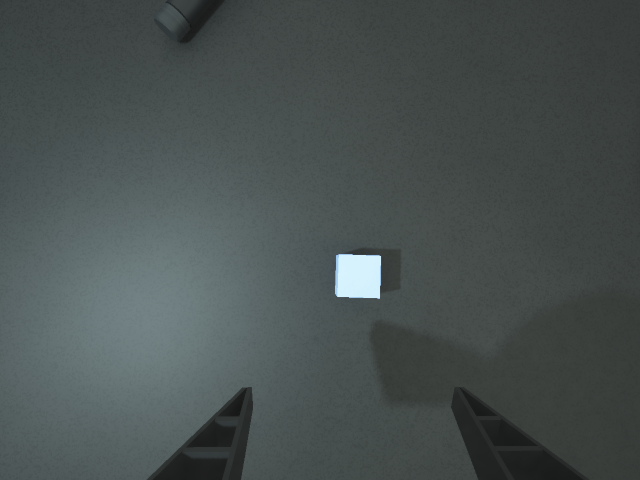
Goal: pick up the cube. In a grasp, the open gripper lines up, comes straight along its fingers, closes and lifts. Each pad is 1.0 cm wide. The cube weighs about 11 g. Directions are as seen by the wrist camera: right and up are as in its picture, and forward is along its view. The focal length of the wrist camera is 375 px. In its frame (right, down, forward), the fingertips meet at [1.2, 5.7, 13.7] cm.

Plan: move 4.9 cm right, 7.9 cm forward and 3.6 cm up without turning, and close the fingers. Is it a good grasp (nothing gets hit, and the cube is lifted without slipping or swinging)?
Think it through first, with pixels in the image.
Open fingertips: [363, 276] and [490, 277]
Their height above the table: 1.4 cm
Way in: a finger hits the cube at [365, 294].
Answer: No.

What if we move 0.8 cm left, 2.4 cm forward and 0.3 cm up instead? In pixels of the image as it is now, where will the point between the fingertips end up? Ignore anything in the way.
[328, 365]

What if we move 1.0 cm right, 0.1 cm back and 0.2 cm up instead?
[382, 393]

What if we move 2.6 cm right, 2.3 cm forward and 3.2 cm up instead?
[409, 298]

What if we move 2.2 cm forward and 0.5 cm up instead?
[348, 363]

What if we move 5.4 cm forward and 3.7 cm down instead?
[343, 425]

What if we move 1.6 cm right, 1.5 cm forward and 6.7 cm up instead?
[388, 214]

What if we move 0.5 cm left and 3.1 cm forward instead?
[334, 368]
